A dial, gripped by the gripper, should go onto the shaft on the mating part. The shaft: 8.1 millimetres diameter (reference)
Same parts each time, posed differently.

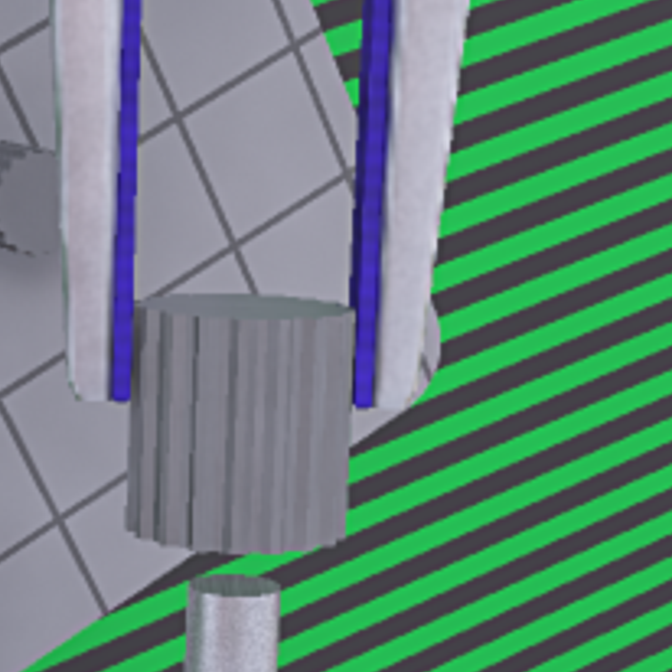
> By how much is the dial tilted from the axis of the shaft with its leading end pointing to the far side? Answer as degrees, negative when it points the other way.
0.0
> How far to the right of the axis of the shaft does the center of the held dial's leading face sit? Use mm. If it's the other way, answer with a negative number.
0
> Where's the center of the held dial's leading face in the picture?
[235, 529]

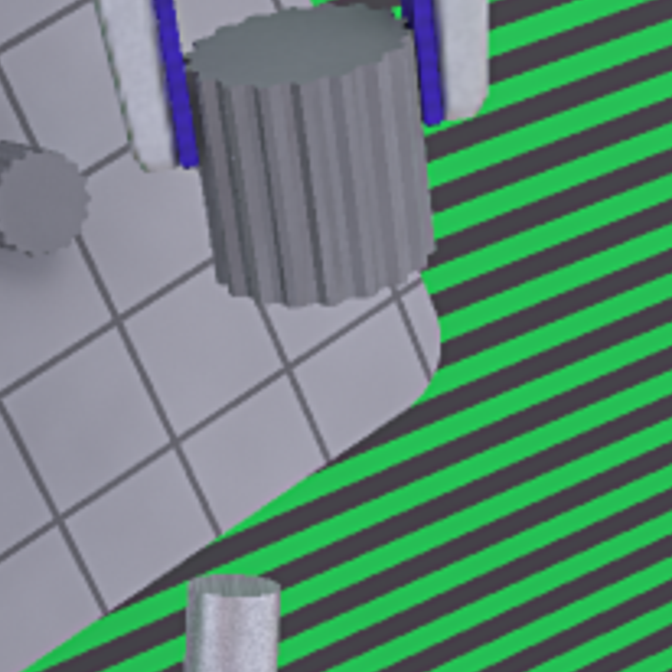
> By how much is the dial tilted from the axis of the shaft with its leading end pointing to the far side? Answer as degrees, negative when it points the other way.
19.8
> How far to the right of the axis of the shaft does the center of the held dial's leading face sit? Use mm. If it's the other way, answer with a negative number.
7
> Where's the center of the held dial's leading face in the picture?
[323, 258]

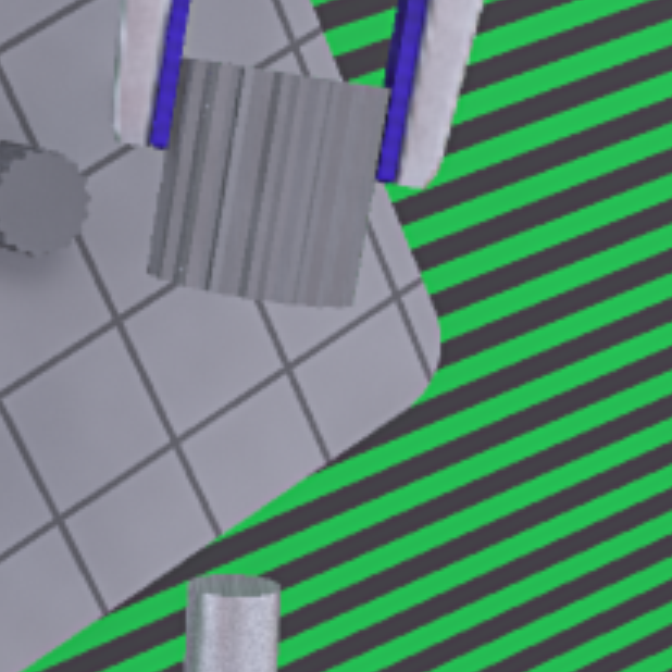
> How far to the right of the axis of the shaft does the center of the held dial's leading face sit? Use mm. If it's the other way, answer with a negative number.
0
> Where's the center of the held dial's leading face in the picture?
[249, 287]

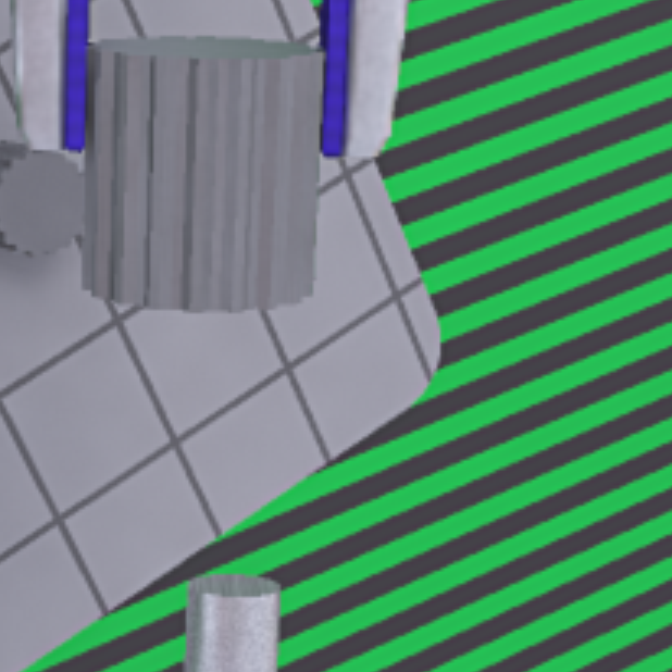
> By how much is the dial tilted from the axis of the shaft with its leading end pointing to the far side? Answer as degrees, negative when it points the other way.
5.5
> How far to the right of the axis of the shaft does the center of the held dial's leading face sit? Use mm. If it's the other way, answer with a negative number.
-4
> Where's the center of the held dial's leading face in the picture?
[197, 287]

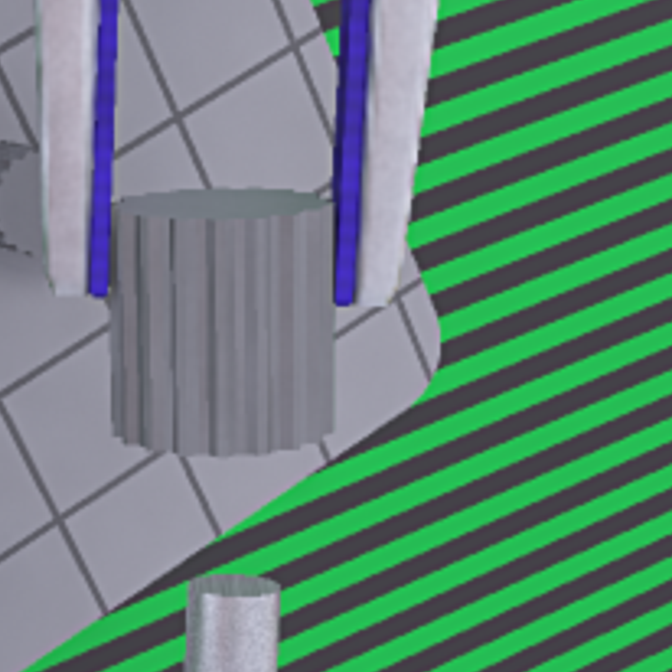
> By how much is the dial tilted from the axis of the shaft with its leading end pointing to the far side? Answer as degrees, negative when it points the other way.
4.1
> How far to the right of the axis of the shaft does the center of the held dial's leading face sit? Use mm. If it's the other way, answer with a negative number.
-2
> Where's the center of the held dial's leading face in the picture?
[222, 429]

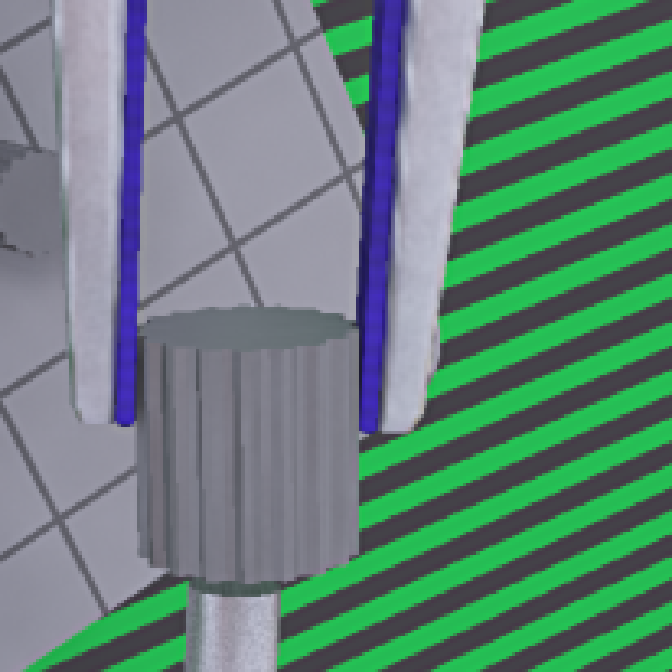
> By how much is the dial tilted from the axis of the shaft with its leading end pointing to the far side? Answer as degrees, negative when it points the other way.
4.5
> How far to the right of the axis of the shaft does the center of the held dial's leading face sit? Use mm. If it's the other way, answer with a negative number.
1
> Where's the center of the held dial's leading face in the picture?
[248, 548]

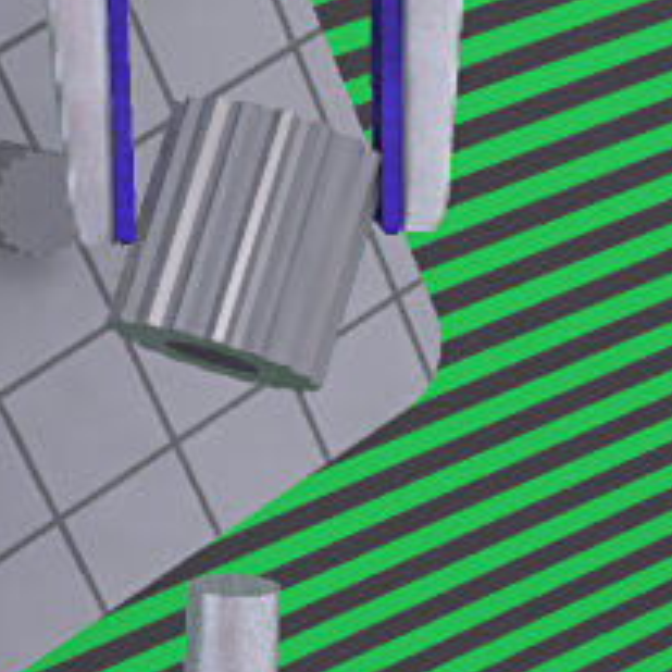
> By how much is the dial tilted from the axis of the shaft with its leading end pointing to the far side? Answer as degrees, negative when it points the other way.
-16.6
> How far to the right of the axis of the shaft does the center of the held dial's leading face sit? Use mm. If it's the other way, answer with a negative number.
-3
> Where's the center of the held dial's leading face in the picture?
[212, 357]

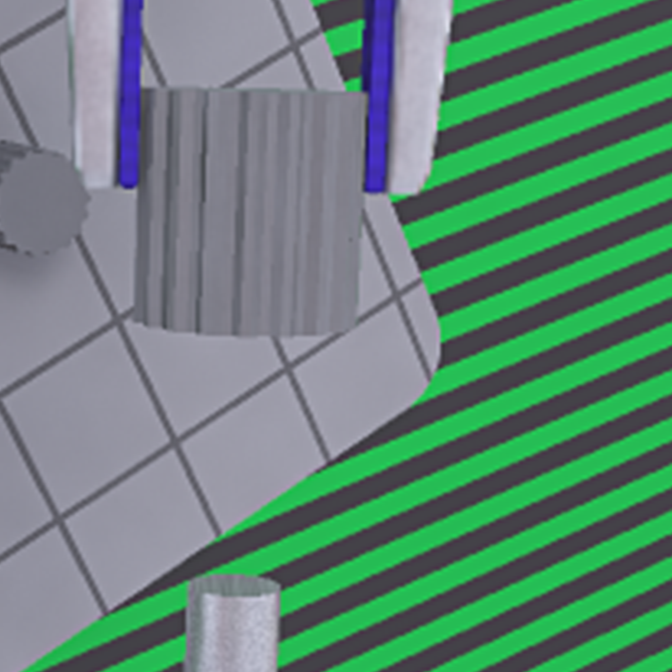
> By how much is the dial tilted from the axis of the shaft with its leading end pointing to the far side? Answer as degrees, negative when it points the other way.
0.0
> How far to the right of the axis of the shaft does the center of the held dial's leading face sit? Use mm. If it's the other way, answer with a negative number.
0
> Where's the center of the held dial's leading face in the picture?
[244, 322]
